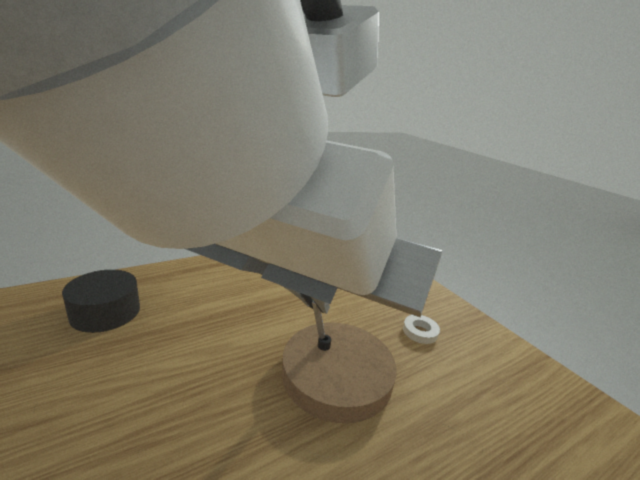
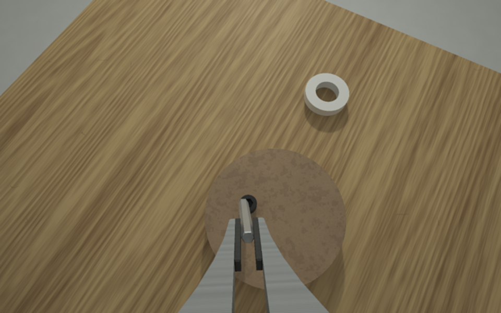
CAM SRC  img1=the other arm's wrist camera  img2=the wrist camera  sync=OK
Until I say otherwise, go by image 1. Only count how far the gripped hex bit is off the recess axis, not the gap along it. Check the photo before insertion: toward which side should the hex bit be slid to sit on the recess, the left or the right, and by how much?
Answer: The right, 2 mm
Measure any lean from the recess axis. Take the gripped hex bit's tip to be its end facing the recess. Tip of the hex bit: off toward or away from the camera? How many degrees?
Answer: Away, 26°
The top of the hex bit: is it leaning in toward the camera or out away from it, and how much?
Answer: In toward the camera, 26 degrees
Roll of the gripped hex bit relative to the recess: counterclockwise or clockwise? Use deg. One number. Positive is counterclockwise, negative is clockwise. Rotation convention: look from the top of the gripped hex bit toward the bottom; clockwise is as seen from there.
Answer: -1
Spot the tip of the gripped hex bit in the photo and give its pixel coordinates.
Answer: (321, 335)
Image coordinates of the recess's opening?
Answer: (325, 338)
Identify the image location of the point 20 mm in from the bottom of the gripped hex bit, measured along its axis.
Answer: (319, 322)
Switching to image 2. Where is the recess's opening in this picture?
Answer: (248, 203)
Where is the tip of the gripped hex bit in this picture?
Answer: (243, 202)
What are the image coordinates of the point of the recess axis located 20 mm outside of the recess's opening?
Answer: (248, 194)
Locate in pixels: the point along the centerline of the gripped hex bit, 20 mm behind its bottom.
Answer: (244, 214)
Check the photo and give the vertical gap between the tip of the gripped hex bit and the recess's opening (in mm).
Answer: 1 mm
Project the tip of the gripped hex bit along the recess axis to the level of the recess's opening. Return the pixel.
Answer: (243, 203)
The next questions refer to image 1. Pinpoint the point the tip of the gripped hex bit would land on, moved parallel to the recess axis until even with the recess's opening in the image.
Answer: (321, 336)
